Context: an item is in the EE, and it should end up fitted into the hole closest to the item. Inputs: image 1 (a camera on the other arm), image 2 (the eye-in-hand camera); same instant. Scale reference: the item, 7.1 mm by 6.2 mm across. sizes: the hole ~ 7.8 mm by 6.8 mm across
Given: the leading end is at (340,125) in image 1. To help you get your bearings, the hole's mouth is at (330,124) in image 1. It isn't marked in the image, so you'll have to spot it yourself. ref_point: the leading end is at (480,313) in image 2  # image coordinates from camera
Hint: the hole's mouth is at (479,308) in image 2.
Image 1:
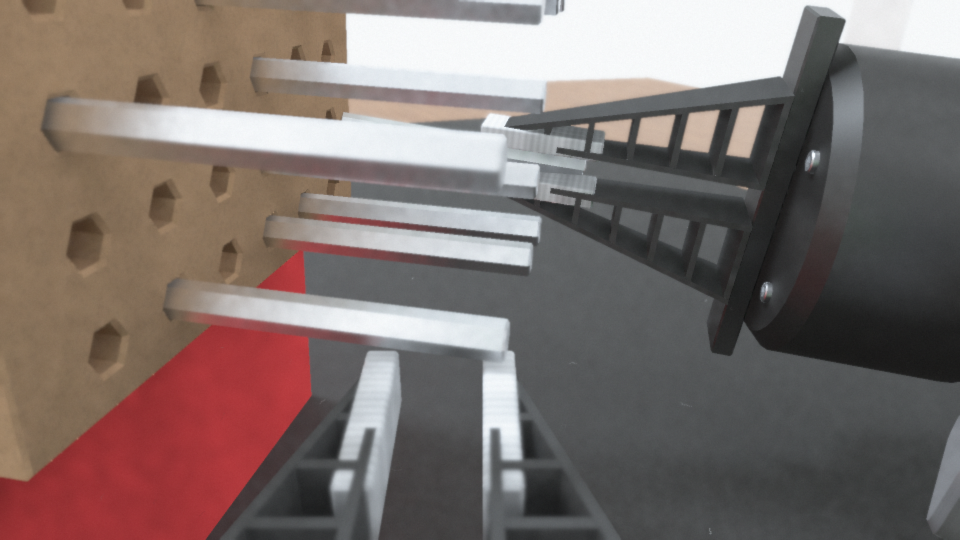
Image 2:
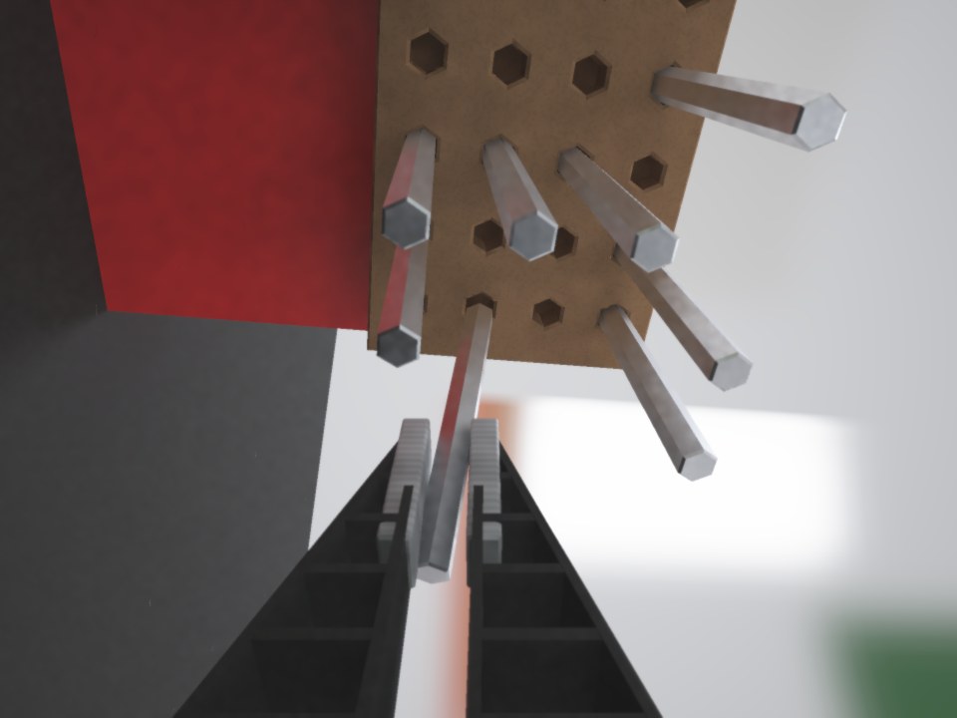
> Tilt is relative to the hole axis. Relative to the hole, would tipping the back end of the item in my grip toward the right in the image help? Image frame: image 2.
Yes

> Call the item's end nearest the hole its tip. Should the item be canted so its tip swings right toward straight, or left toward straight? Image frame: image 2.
Left
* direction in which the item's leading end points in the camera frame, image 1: [-0.98, -0.13, -0.18]
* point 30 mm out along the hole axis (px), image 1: (444,134)
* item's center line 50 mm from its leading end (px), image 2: (446,491)
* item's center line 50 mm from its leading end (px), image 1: (526,156)

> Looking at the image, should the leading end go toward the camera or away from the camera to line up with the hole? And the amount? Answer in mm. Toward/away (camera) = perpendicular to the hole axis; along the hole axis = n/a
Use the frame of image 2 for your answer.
toward, 0.2 mm
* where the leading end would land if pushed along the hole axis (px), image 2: (479,309)
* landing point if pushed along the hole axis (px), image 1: (331,124)
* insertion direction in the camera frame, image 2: [-0.06, -0.47, 0.88]

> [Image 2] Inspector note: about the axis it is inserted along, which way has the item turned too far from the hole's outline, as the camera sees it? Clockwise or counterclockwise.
counterclockwise

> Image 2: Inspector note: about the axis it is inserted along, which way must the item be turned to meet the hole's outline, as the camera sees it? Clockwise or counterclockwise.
clockwise

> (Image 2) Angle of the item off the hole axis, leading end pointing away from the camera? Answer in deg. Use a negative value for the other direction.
-14

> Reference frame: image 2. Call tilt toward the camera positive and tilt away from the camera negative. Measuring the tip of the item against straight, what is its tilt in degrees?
+14°
